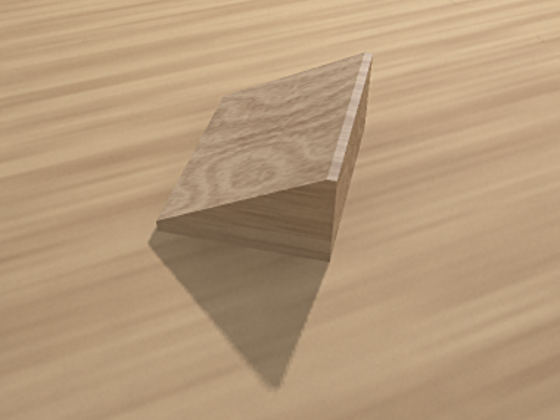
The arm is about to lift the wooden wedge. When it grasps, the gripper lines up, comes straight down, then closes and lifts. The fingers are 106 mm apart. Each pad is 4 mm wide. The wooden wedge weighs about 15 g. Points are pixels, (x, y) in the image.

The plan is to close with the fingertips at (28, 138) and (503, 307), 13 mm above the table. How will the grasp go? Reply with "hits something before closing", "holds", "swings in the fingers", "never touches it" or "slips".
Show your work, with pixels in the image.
Way in: clear.
Between the pads: nothing. They close 2 mm to the side of it.
Answer: never touches it
